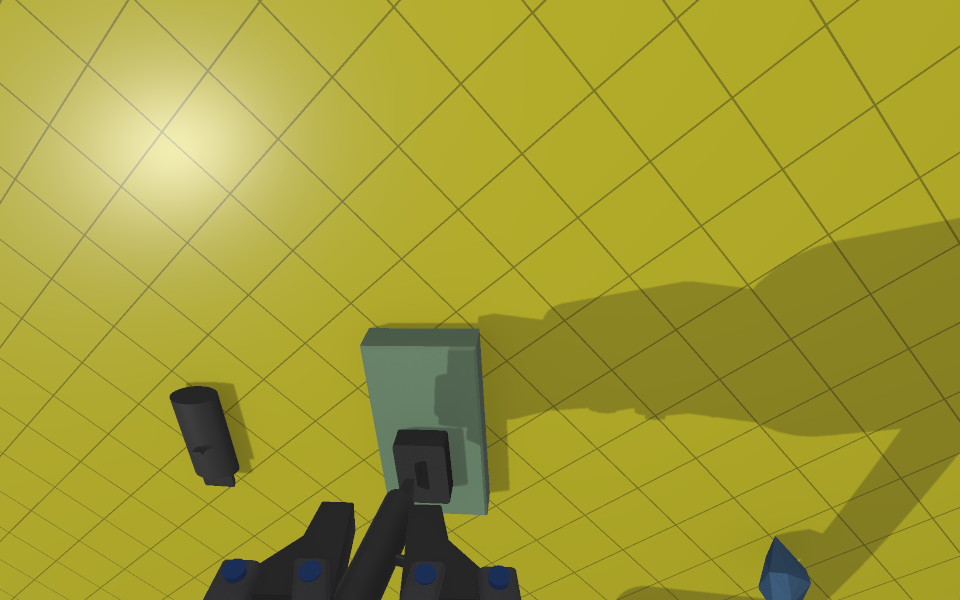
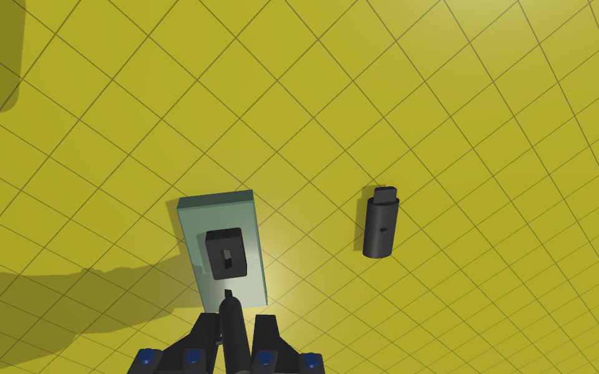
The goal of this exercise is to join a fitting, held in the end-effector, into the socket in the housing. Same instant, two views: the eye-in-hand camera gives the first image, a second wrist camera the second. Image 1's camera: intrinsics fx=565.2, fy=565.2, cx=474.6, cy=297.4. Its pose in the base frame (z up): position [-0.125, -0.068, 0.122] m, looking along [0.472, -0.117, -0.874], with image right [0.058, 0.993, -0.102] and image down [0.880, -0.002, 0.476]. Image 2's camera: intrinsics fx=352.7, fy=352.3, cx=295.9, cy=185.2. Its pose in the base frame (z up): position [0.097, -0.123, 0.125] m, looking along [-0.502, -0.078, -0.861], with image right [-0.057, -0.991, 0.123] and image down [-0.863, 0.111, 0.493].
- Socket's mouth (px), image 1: (421,475)
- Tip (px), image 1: (408,491)
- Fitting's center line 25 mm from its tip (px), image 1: (368,575)
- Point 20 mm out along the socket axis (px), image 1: (407,533)
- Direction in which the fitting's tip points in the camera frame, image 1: [0.26, -0.45, 0.86]
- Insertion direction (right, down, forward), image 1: [0.10, -0.48, 0.87]
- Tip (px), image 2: (228,297)
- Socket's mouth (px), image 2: (226,259)
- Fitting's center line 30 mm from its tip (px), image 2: (238,364)
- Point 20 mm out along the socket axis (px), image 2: (224,294)
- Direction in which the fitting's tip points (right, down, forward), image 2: [-0.28, -0.49, 0.83]
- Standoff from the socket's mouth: 13.7 mm
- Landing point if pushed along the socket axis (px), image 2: (229,273)
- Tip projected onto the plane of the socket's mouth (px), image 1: (419,453)
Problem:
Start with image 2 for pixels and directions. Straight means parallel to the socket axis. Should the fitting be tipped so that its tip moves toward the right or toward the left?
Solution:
Its tip should move toward the right.
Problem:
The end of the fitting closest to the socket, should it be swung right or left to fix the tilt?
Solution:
It should be swung right.
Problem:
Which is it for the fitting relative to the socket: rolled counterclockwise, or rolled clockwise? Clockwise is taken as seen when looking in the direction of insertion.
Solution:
Clockwise
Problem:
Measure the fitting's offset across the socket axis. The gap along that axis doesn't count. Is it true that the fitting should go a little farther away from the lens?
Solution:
No
